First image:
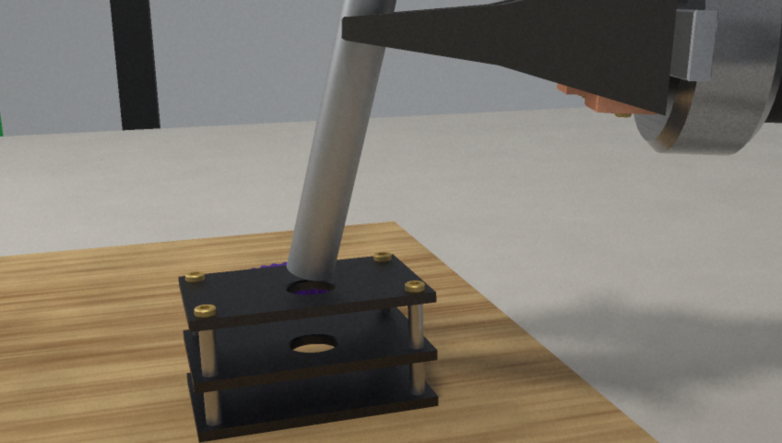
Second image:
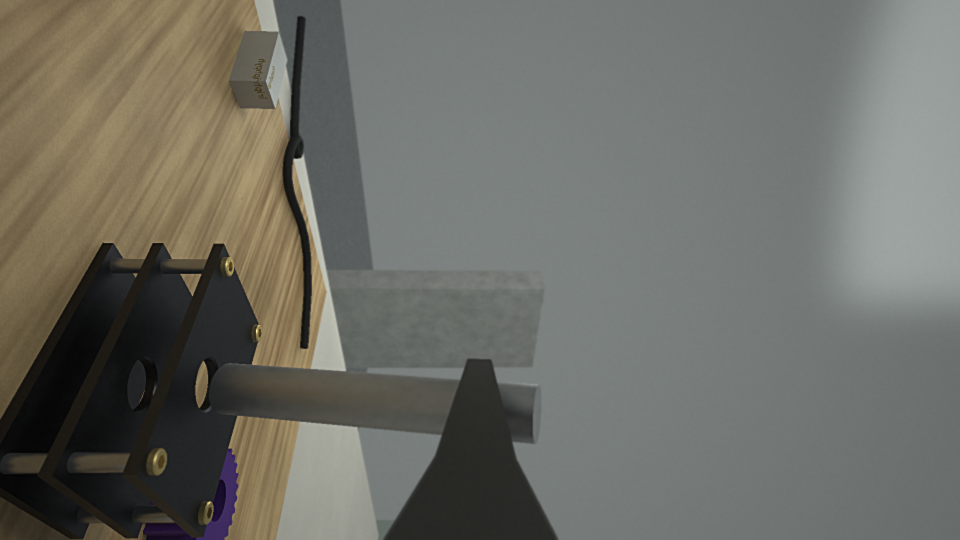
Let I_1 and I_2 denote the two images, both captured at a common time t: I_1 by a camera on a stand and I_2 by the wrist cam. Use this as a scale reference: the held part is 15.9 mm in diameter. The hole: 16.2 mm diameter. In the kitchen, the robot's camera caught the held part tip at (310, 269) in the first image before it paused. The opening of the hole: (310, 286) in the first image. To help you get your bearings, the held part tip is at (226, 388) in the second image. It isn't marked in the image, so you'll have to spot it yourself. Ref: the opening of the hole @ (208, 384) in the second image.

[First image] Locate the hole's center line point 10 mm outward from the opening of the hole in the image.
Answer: (309, 257)
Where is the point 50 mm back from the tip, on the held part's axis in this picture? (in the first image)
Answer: (341, 128)
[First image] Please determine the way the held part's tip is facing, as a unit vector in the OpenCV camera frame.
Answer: [-0.23, 0.90, 0.36]
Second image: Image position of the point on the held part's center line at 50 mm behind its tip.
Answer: (371, 400)
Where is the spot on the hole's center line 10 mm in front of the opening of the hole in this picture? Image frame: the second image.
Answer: (240, 384)
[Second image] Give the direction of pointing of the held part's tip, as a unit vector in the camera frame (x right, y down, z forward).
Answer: [-0.97, -0.02, 0.25]
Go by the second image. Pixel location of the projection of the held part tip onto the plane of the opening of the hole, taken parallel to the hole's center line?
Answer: (209, 388)
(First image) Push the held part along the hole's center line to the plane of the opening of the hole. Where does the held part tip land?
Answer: (310, 284)
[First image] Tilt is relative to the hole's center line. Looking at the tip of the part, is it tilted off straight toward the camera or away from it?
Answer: Away
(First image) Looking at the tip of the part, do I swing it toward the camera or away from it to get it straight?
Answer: Toward
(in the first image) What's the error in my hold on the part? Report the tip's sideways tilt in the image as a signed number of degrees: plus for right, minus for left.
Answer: -14°
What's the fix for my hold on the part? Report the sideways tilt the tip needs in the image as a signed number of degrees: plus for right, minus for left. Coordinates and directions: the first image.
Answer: 14°
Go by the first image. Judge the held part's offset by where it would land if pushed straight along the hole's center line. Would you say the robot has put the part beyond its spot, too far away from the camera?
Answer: Yes
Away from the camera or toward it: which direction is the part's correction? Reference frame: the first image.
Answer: Toward the camera.
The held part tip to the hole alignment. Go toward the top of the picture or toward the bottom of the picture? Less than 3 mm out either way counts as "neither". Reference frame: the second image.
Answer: neither
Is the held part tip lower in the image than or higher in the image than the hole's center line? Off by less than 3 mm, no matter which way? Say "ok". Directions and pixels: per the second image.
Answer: ok
